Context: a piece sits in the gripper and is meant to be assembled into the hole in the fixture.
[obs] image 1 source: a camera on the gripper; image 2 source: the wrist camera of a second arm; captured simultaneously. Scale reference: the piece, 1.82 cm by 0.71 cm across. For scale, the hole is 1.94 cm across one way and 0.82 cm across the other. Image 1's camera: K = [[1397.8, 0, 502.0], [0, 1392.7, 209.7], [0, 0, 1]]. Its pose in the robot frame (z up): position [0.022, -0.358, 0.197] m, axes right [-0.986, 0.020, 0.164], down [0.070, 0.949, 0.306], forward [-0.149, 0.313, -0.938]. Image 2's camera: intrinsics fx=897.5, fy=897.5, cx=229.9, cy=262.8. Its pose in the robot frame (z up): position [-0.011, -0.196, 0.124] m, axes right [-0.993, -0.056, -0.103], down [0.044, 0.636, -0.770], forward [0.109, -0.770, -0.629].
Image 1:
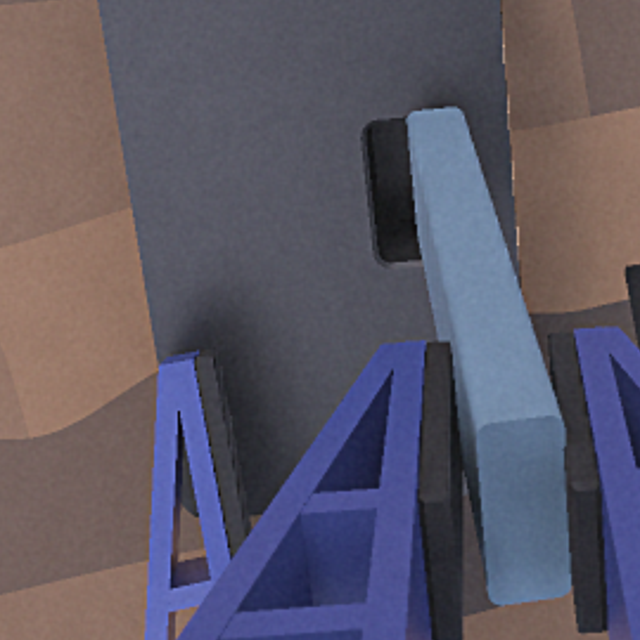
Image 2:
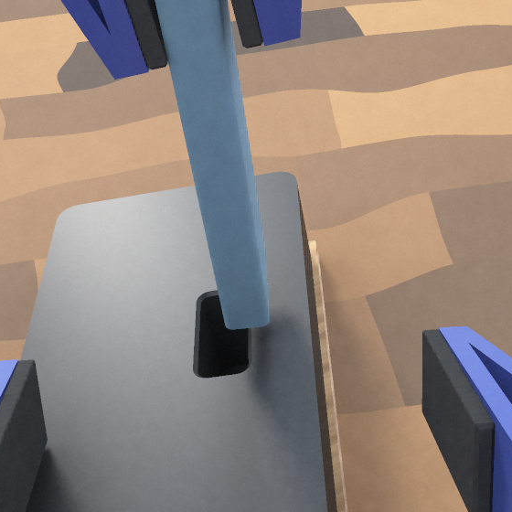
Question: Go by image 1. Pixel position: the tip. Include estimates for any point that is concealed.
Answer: (440, 176)
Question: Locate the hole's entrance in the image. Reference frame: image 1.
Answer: (403, 194)
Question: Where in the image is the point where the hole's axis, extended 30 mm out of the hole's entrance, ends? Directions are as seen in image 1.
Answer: (403, 276)
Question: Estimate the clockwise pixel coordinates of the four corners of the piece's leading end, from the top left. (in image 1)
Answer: (405, 112), (462, 106), (472, 237), (418, 243)
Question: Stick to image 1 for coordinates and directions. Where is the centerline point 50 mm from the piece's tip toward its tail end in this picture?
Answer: (492, 384)
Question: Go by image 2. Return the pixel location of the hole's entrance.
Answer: (222, 330)
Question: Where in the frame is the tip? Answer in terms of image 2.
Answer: (246, 285)
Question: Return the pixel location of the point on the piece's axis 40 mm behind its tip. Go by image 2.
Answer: (208, 80)
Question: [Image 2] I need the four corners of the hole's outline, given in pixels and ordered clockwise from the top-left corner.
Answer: (200, 295), (246, 288), (247, 369), (196, 376)
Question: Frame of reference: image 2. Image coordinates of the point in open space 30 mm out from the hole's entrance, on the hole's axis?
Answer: (180, 181)
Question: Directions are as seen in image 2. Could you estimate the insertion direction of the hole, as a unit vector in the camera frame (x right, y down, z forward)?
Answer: [0.20, 0.76, 0.62]
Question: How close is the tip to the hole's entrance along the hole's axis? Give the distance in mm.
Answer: 5.7 mm
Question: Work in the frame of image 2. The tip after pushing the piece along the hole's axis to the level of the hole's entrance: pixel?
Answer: (252, 310)
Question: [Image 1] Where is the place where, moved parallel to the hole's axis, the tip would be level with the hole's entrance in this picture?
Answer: (439, 163)
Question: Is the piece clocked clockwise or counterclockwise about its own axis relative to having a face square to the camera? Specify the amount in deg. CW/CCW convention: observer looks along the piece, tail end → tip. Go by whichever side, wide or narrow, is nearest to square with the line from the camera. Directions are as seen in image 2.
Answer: clockwise, 6°
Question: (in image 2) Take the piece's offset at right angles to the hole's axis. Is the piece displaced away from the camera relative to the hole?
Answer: Yes
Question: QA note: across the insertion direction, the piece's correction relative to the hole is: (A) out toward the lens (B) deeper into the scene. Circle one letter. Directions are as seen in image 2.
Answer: A
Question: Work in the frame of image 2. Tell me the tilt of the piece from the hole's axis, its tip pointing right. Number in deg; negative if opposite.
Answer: -2
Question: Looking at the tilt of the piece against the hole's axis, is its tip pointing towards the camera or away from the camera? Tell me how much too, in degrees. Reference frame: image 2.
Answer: away, 7°
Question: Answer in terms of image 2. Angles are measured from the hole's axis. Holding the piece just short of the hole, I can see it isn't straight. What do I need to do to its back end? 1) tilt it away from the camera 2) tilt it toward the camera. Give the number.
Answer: 1
